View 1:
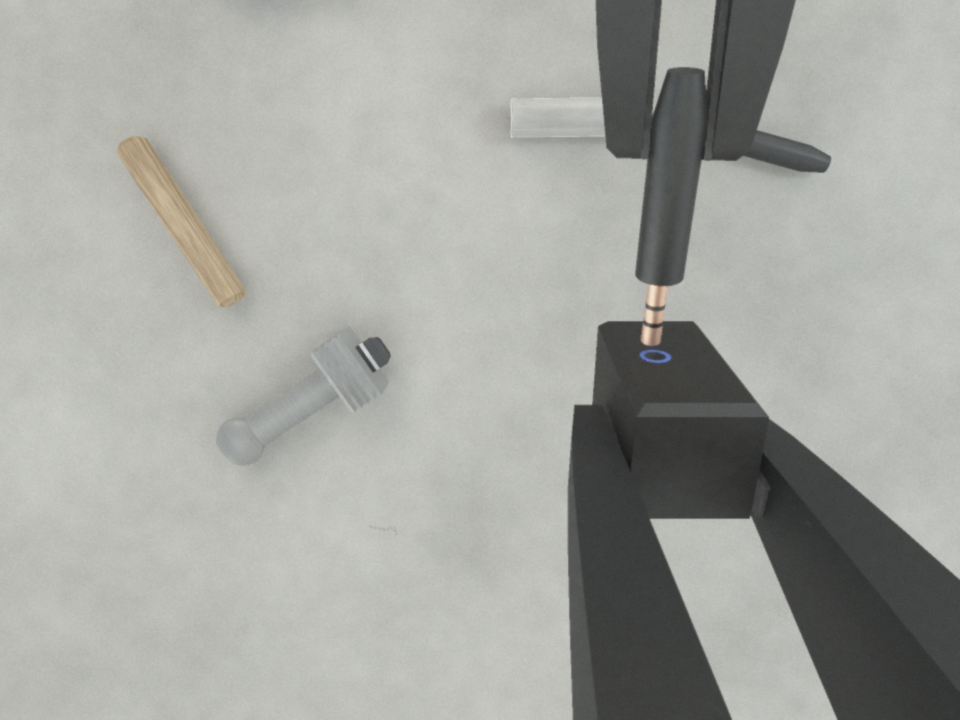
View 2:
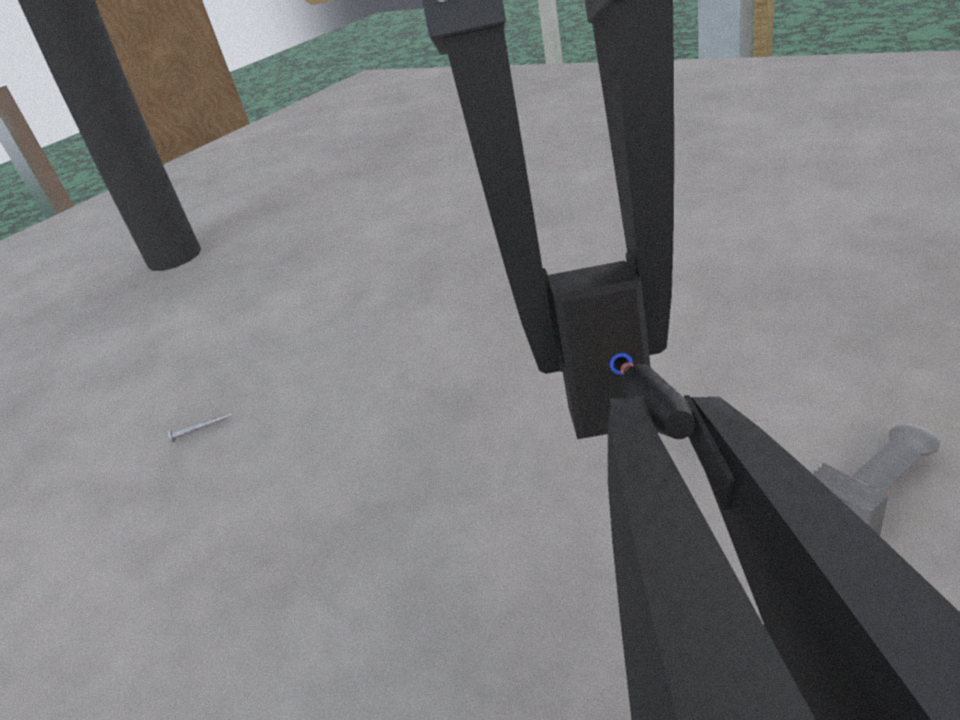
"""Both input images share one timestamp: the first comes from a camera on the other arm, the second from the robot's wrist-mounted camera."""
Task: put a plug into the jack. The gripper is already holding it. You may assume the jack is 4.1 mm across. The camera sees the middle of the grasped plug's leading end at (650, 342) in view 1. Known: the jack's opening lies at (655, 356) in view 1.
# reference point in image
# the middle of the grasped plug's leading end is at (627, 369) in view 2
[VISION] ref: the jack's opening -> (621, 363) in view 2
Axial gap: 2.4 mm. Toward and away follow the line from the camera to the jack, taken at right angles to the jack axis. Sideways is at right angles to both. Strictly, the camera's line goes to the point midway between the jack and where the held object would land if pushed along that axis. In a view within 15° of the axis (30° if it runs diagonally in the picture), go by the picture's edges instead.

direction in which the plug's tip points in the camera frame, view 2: [0.01, -0.20, 0.98]
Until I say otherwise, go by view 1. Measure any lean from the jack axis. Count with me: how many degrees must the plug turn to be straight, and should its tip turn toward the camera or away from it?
9 degrees, toward the camera.
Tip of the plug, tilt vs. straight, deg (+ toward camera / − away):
-9°
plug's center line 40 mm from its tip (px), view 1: (678, 124)
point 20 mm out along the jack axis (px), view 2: (638, 396)
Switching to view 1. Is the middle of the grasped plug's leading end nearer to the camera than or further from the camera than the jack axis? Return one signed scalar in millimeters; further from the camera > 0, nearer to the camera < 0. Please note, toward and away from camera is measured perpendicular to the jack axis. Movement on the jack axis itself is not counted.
0
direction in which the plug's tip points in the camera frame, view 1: [0.02, 0.83, 0.55]
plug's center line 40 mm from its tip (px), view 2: (668, 413)
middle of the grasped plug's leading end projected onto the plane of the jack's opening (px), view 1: (649, 354)
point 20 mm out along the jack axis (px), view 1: (666, 252)
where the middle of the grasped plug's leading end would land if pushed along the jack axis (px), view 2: (625, 365)
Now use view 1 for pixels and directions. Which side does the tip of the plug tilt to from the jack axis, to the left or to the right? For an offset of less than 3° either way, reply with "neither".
neither
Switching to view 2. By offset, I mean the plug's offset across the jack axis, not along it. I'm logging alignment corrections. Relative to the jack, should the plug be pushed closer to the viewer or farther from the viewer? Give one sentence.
It should be pushed closer to the viewer.
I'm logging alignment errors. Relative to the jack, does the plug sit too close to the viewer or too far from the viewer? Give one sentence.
It sits too far from the viewer.
